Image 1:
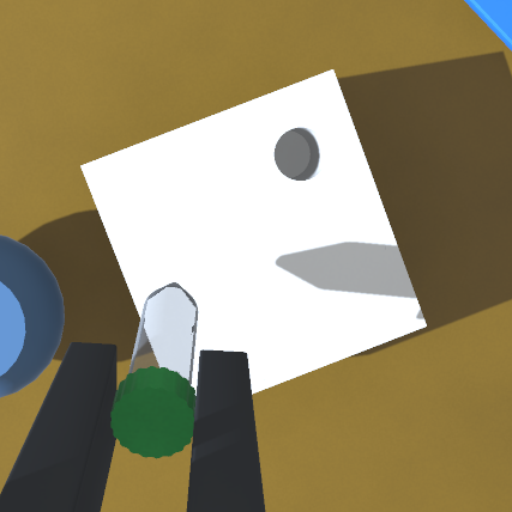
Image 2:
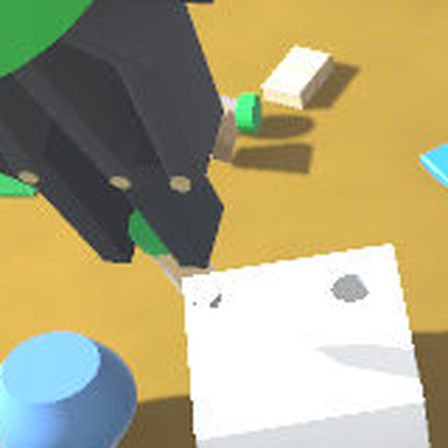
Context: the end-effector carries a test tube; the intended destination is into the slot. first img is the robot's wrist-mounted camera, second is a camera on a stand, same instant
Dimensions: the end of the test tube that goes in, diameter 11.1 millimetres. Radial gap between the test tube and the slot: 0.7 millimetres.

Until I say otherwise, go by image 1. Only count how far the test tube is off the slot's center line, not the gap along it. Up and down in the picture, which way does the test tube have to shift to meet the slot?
Up

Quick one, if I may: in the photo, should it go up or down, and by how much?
Up, 28 mm

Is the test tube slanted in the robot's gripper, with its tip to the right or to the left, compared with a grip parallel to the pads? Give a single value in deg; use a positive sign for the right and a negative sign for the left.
0.0

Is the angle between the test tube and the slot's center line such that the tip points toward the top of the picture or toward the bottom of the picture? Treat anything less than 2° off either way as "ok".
up

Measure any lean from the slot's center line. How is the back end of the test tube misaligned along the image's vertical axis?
Tilted down

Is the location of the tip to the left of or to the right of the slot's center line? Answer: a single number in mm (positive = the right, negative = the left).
-30

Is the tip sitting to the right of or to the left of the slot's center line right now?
left

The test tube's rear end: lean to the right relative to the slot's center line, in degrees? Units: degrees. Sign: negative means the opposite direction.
-5.7

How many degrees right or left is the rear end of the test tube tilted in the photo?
5.7° left.
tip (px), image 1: [174, 288]
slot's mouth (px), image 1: [300, 154]
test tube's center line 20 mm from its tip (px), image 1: [166, 337]
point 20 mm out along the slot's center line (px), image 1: [318, 153]
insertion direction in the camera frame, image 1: [-0.04, -0.07, 1.00]
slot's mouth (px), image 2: [352, 287]
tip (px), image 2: [215, 303]
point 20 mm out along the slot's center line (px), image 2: [344, 237]
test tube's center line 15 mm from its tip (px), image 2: [196, 278]
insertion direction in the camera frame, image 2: [0.03, 0.71, 0.71]
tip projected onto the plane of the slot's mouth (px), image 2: [225, 347]
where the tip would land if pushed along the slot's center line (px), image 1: [172, 276]

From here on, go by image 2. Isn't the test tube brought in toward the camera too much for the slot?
Yes

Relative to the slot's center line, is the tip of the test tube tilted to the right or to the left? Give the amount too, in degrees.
12.4° right

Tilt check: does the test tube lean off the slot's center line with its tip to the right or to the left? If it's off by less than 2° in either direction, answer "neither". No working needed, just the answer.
right

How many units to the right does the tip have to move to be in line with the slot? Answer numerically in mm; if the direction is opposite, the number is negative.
39

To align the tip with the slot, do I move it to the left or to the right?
right
